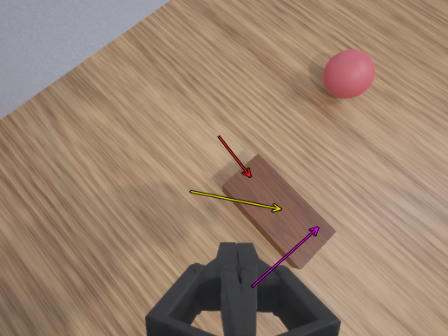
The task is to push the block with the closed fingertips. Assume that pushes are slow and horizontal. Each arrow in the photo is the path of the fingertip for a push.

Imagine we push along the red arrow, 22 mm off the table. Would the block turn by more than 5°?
No
